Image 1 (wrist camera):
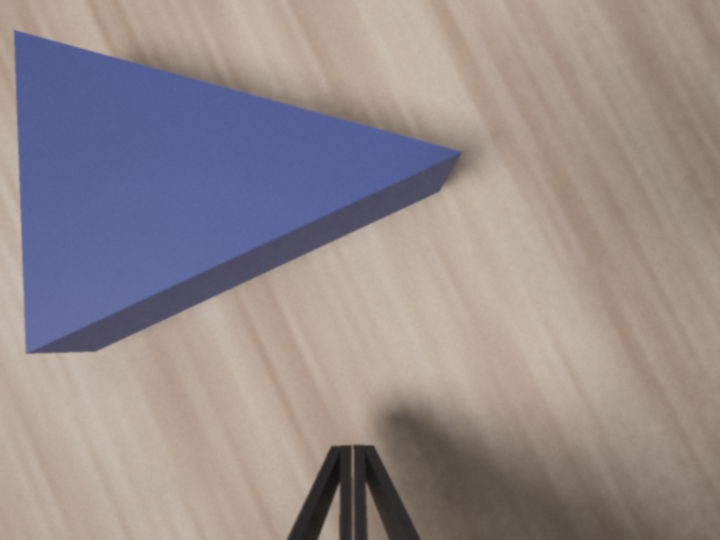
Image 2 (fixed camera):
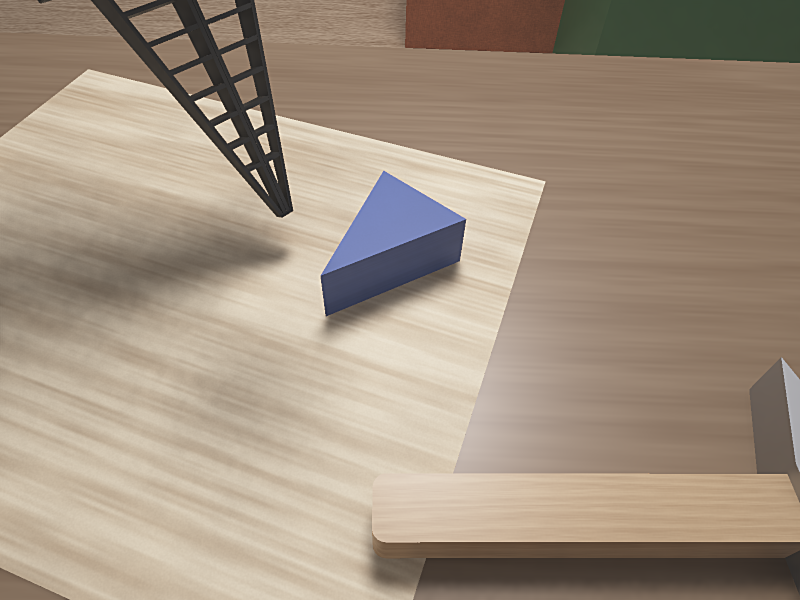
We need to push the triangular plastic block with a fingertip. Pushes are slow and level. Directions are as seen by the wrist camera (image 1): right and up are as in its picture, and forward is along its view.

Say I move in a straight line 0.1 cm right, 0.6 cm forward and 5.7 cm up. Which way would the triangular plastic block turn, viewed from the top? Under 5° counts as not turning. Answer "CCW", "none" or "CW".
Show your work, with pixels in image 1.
The push goes from (352, 459) to (358, 114).
In image 1, it goes mostly up.
The center of mass is at (190, 195). Projected to the push's height, it's at (182, 188).
The push's line passes right of the center of mass.
Pushing up, right of the center of mass, turns it counterclockwise.
Answer: CCW
